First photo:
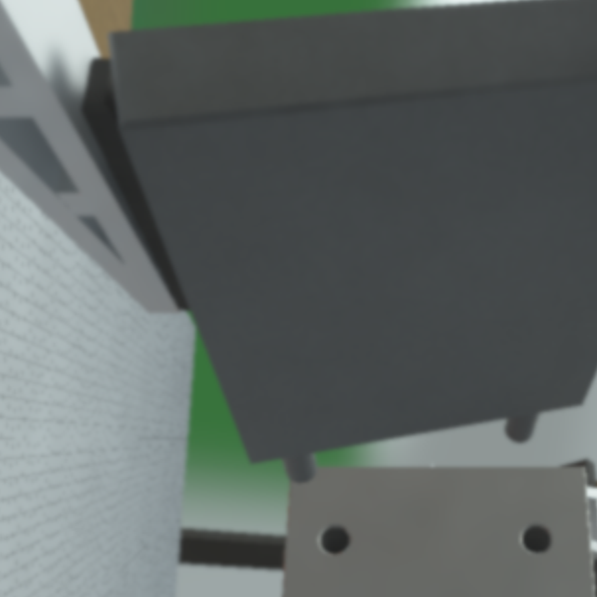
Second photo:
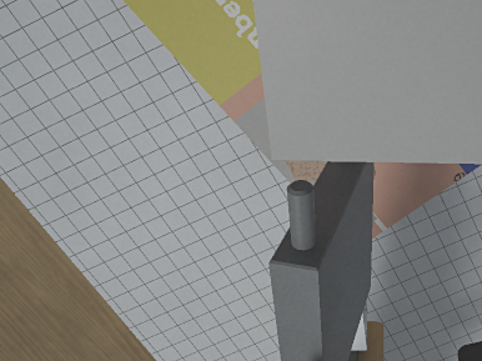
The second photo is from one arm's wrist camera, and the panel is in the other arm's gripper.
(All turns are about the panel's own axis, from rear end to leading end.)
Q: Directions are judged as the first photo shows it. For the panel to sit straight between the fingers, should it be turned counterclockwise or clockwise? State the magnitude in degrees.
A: 12° clockwise
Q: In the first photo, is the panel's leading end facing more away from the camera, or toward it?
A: away
